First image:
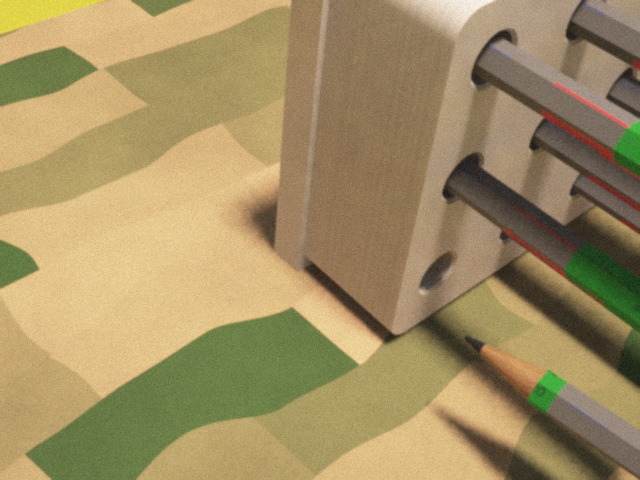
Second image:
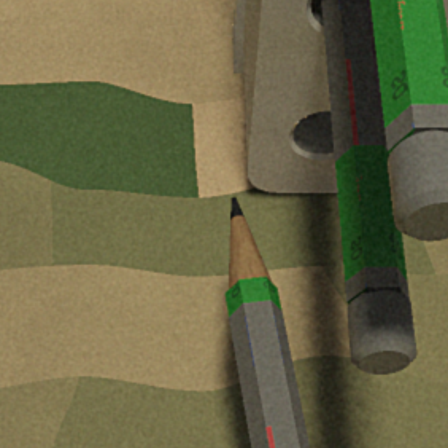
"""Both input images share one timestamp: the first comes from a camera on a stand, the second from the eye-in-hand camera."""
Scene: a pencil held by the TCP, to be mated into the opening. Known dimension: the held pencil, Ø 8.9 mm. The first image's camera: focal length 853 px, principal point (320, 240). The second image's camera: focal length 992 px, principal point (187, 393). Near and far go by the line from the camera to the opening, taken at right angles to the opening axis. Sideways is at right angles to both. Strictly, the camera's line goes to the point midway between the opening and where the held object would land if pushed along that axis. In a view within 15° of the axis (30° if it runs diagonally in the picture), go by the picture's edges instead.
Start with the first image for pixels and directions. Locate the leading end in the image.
(465, 336)

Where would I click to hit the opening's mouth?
(438, 273)

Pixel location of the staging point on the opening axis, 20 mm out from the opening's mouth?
(497, 320)

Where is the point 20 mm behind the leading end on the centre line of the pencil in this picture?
(542, 389)

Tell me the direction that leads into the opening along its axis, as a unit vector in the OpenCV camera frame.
[-0.65, -0.57, 0.50]

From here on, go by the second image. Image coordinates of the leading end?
(233, 198)

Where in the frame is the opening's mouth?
(325, 136)

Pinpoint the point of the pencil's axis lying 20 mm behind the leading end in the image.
(252, 295)

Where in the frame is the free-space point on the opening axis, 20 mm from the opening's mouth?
(331, 220)

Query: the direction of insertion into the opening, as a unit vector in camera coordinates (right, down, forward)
[0.00, -0.90, 0.45]

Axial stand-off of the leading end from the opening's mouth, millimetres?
23.4 mm

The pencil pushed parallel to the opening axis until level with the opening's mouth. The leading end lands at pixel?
(231, 96)

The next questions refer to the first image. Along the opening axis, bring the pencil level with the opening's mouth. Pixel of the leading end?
(392, 275)

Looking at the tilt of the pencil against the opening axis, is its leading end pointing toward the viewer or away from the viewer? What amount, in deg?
5° toward

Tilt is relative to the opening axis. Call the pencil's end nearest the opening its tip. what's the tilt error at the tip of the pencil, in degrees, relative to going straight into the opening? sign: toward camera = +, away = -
+5°

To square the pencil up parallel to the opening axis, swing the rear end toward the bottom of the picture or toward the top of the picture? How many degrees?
6° down

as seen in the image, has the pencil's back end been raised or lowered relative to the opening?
it's been raised.

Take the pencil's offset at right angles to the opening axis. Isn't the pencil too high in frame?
No

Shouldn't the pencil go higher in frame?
Yes

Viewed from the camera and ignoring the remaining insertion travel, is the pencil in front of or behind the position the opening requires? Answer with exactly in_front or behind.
in_front

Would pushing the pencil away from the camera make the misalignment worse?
No
